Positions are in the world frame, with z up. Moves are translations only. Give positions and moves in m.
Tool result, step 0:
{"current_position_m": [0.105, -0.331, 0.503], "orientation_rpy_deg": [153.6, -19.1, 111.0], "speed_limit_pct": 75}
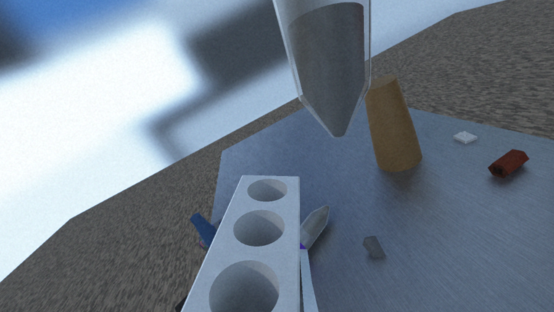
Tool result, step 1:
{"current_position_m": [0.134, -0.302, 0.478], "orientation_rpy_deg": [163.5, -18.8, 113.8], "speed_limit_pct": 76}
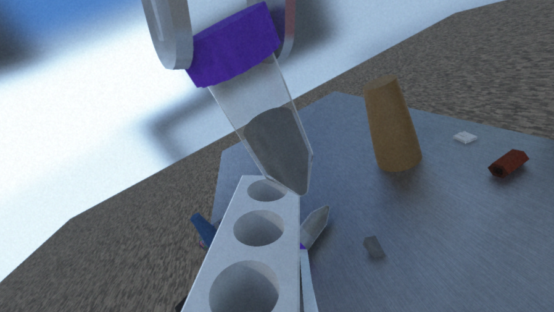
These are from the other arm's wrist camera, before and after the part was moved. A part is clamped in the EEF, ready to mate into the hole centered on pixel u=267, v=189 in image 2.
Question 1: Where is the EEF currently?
[0.134, -0.302, 0.478]

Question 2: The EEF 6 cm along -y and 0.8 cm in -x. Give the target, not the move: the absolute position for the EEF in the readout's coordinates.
[0.126, -0.362, 0.478]

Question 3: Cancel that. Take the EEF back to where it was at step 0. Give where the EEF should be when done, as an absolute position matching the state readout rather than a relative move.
[0.105, -0.331, 0.503]
